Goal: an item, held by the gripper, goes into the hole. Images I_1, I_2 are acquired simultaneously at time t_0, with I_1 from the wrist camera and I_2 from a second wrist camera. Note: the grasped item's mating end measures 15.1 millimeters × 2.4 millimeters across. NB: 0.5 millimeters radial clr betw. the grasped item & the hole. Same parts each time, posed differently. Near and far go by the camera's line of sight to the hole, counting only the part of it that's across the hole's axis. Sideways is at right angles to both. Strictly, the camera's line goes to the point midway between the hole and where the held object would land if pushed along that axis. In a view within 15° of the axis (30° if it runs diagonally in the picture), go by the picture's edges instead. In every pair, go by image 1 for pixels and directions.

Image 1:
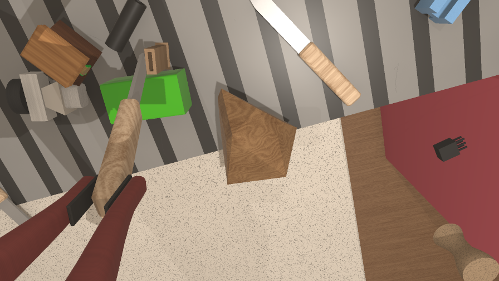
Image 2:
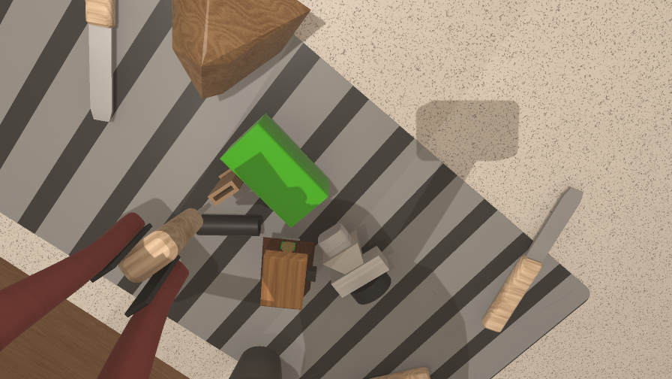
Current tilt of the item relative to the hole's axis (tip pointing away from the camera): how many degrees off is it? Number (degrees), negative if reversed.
+1
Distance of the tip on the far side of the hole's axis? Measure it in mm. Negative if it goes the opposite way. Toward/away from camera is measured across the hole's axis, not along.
-5.7
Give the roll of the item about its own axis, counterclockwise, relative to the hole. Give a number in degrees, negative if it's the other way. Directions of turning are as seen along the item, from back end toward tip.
-1
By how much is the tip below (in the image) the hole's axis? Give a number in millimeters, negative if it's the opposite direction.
-3.0
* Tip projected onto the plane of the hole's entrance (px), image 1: [154, 55]

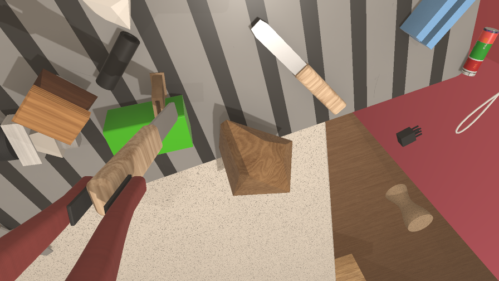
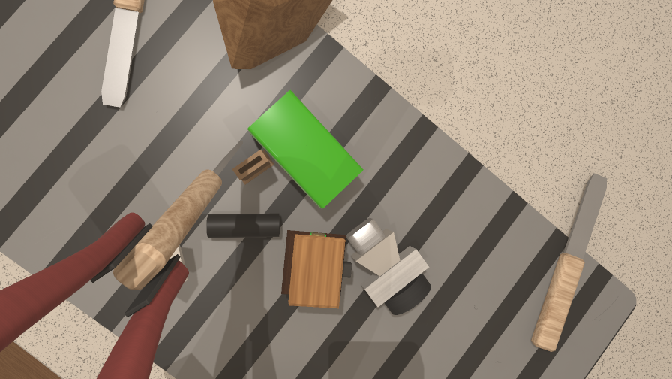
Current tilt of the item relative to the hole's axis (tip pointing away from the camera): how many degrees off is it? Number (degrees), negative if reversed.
+16
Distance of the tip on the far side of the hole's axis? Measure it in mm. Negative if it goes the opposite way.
-1.8
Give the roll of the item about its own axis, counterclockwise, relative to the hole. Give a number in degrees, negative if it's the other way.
+11
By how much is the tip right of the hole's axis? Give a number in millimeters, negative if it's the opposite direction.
+13.2
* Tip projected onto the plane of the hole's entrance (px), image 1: [175, 107]

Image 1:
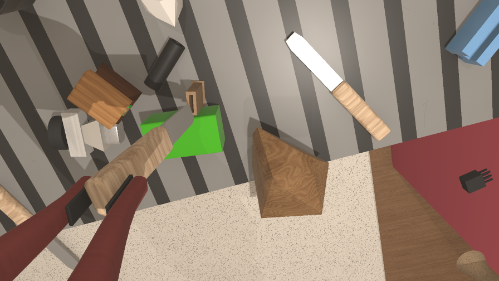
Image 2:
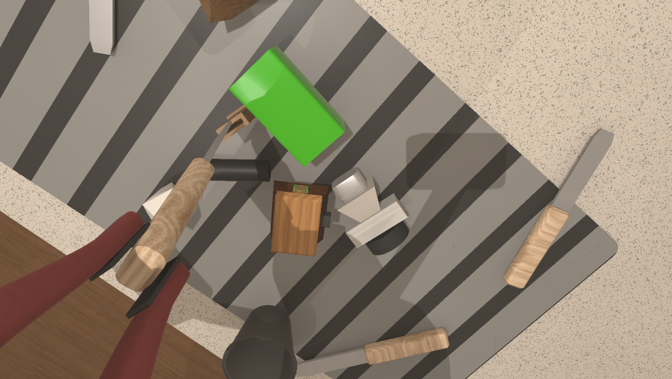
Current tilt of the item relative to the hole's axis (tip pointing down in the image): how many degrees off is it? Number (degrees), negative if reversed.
+1
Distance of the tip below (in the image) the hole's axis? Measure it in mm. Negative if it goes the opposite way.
+2.2
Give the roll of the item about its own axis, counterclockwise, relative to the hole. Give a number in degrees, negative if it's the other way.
+17
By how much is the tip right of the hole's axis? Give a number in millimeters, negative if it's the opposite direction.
+2.8
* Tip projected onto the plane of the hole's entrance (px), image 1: [194, 106]
